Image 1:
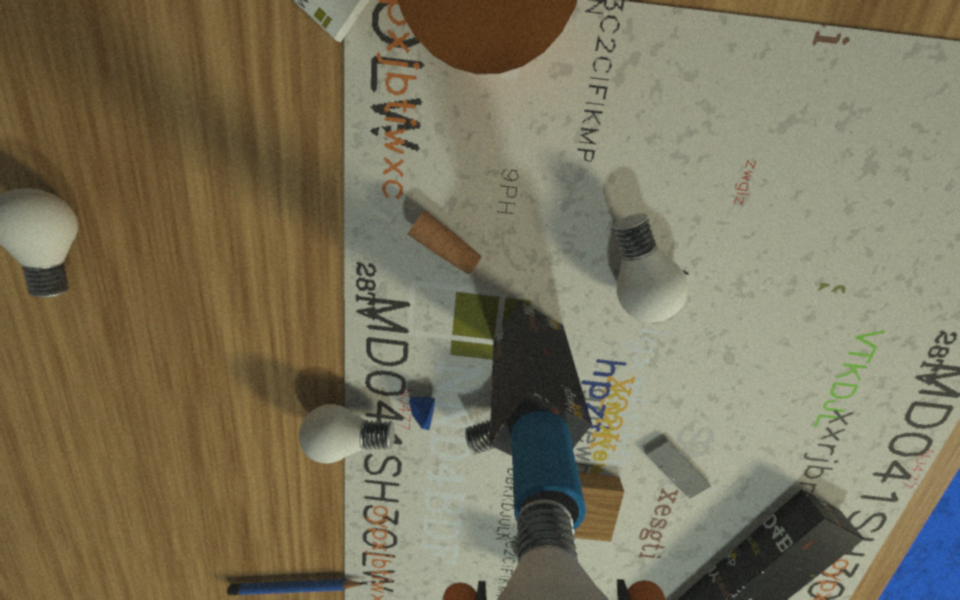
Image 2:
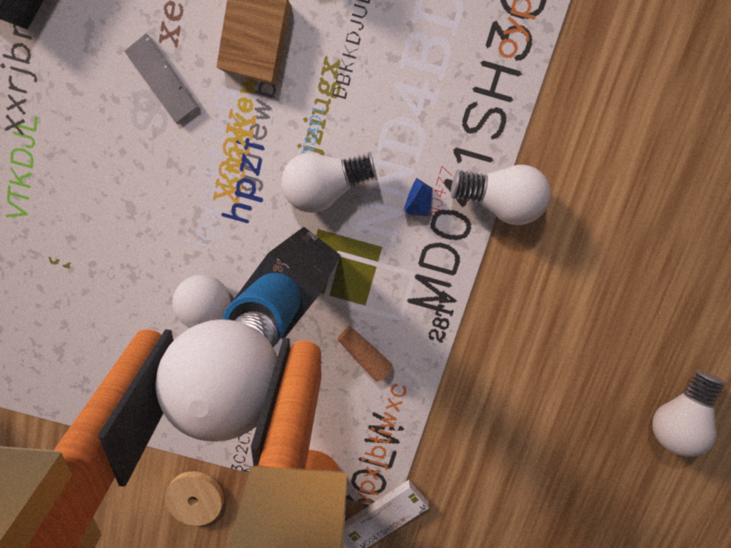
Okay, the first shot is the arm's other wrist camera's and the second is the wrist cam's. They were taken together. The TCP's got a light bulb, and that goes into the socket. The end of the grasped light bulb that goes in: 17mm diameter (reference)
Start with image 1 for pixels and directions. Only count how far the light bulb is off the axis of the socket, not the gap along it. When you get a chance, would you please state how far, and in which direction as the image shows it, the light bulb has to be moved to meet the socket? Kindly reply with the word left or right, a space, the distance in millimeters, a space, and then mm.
right 2.0 mm

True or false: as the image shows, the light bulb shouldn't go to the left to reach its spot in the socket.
True

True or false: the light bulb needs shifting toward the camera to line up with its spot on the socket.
False

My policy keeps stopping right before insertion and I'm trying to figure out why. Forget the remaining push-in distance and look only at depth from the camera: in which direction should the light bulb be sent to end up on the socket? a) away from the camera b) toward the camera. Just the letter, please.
a
